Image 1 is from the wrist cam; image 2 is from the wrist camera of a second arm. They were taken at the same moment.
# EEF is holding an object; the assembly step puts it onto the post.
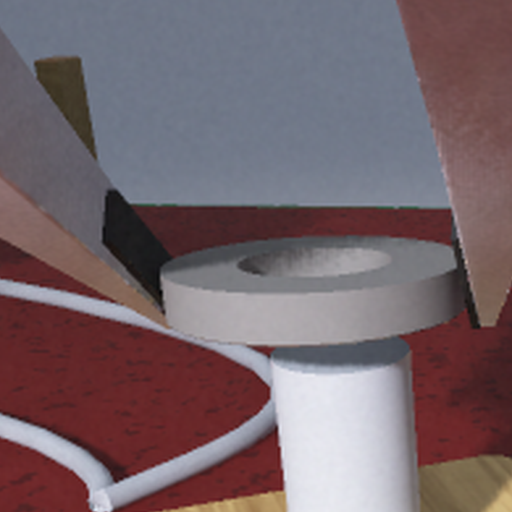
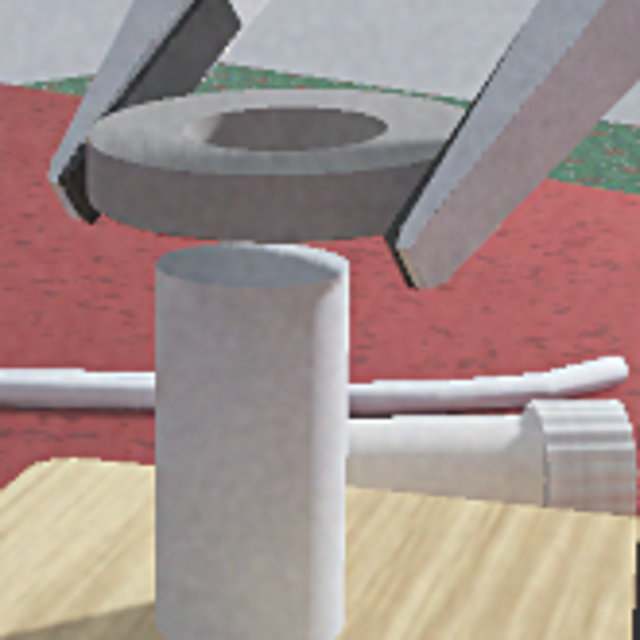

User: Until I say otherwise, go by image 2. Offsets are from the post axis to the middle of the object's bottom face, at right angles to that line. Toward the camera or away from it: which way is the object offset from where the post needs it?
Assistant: Away
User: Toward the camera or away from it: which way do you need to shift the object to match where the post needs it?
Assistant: Toward
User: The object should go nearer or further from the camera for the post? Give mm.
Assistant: Nearer, 1.6 mm.
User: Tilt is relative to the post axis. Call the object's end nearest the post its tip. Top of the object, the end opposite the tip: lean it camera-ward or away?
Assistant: Away
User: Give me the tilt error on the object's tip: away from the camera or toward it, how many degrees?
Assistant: Away from the camera, 2°
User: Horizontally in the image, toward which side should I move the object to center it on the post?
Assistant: The left.
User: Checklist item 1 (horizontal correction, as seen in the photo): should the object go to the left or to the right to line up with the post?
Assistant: Left
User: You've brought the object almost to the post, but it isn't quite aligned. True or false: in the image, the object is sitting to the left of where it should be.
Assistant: False
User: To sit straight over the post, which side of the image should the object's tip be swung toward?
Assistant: Left
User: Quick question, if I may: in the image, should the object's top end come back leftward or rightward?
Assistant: It should come back 2° rightward.
